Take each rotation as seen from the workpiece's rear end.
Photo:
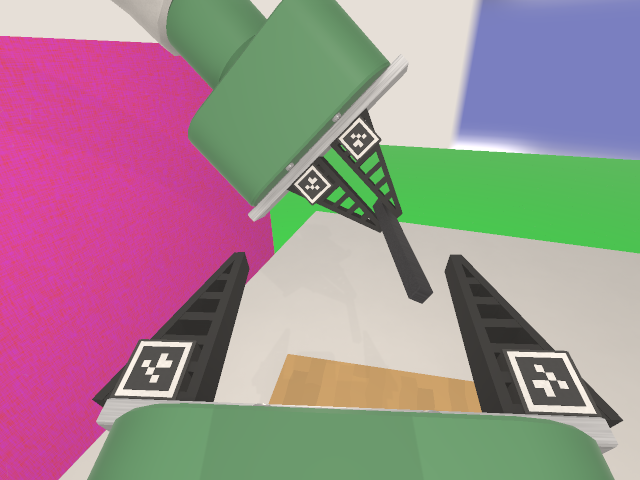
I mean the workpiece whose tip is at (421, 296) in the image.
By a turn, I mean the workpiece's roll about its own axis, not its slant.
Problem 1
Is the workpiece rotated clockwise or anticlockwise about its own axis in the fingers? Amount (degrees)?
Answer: Clockwise, 16°
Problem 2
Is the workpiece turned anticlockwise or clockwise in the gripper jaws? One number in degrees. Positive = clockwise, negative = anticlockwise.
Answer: 16
